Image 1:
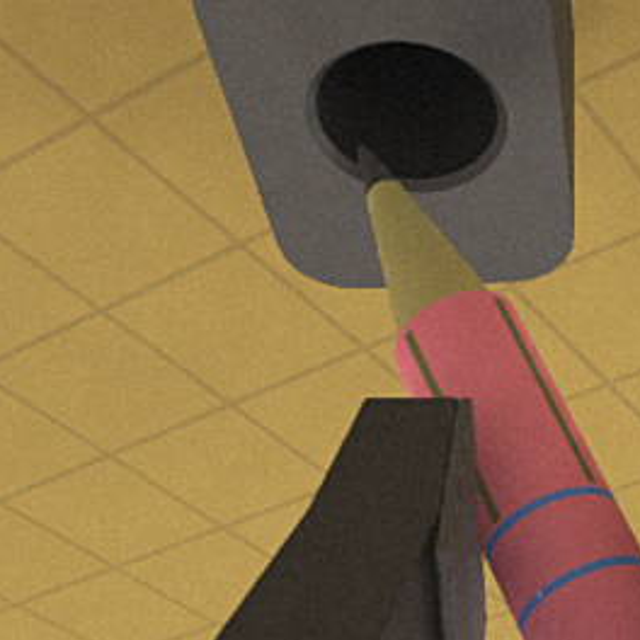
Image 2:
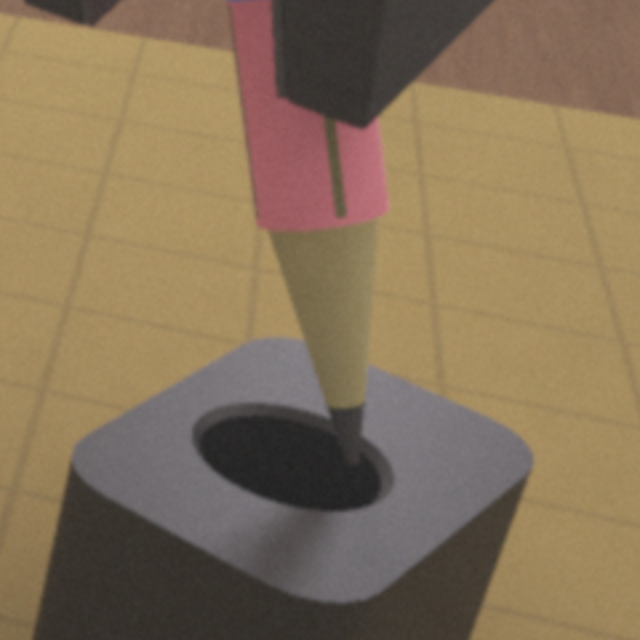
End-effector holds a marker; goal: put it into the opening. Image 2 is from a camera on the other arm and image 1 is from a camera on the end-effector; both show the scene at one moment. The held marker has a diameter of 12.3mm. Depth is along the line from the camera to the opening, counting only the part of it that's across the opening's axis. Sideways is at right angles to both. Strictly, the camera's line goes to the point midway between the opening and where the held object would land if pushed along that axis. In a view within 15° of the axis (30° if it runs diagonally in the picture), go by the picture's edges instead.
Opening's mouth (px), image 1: (406, 121)
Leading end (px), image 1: (362, 150)
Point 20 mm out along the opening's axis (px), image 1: (395, 277)
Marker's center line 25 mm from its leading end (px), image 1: (453, 332)
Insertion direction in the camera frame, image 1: [-0.02, -0.87, 0.50]
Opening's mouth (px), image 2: (291, 454)
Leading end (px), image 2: (352, 462)
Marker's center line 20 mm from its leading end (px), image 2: (328, 272)
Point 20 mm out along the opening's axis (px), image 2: (340, 284)
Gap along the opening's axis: 0 mm
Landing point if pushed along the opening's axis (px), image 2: (351, 465)
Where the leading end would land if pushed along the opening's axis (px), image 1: (363, 147)

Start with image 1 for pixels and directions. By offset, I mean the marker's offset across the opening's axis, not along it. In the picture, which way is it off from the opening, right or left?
left

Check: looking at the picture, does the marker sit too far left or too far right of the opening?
Too far left

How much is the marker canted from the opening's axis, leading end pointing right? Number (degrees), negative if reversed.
-23

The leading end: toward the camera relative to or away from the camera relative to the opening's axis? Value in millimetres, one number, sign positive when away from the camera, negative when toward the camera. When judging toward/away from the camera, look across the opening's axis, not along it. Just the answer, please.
4
